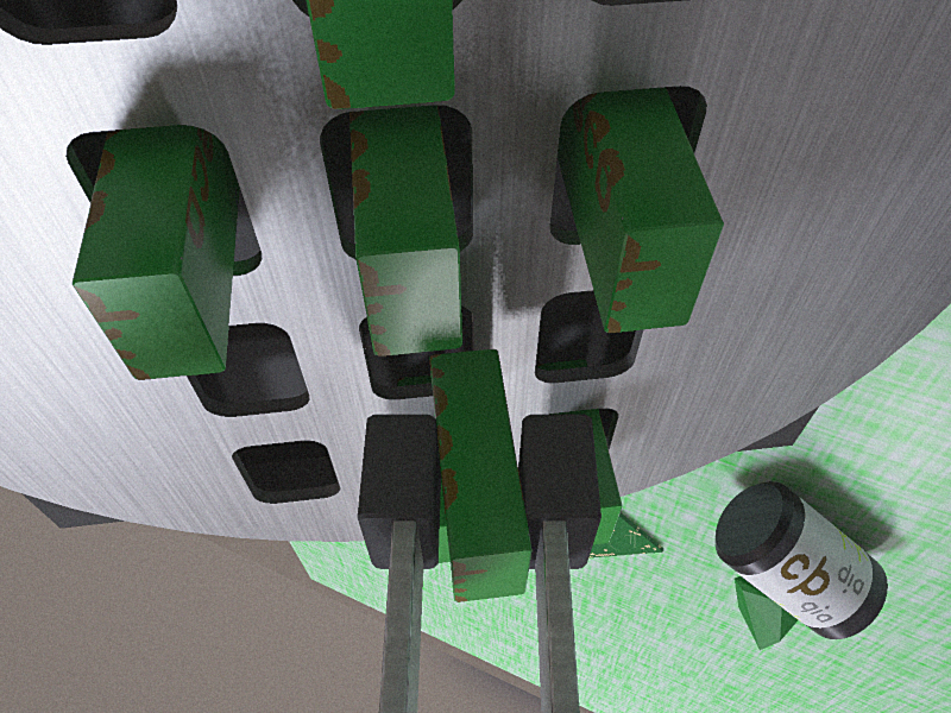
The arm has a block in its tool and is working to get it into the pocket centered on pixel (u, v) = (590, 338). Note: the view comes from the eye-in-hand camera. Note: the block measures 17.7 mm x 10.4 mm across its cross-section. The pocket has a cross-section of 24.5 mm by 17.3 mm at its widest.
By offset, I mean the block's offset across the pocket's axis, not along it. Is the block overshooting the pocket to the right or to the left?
left
